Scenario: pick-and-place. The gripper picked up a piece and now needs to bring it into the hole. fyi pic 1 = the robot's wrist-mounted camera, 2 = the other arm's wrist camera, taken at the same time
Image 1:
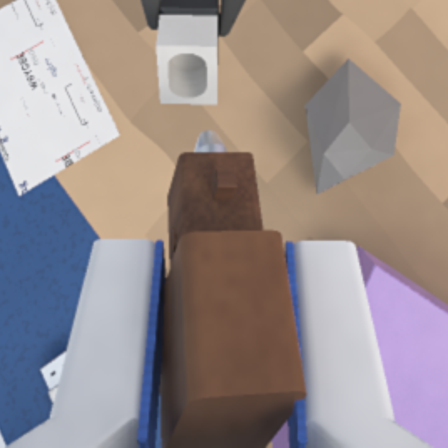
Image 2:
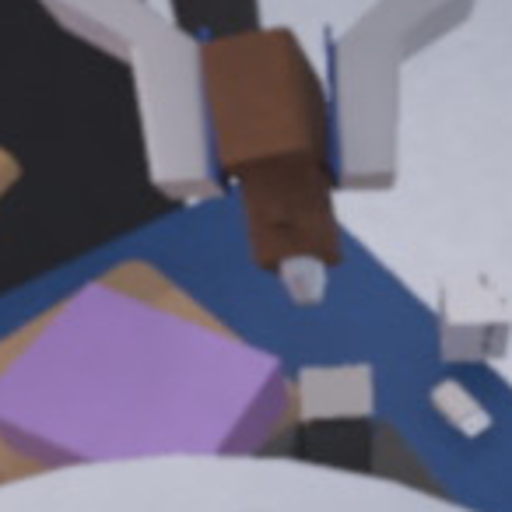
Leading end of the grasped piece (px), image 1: (206, 140)
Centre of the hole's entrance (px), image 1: (187, 76)
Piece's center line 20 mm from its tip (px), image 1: (215, 257)
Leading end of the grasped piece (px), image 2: (308, 301)
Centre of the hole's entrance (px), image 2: (335, 368)
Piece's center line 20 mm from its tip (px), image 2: (288, 190)
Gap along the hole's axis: 12 mm
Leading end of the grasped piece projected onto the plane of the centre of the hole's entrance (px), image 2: (312, 369)
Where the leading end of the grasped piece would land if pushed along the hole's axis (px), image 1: (208, 85)
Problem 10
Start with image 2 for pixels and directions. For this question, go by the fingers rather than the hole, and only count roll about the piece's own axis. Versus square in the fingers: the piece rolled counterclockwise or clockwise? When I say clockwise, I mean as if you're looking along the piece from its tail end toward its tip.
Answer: Clockwise
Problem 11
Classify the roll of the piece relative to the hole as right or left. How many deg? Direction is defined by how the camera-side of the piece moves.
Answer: 11 degrees left
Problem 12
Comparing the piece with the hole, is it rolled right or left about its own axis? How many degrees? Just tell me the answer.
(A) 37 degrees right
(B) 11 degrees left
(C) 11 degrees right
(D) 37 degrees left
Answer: B
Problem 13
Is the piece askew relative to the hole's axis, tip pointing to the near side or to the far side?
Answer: Near side
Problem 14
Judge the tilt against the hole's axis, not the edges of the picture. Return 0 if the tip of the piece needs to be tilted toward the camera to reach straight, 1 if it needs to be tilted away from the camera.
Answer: 1
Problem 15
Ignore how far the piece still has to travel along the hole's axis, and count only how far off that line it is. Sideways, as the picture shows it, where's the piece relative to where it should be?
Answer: Too far left
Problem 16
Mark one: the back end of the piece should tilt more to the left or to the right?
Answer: right
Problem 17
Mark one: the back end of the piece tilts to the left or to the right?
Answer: left
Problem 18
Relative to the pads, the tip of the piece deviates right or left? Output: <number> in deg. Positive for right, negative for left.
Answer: 6
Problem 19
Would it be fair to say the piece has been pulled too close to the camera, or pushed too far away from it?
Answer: pushed
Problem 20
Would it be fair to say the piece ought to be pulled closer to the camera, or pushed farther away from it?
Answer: pulled
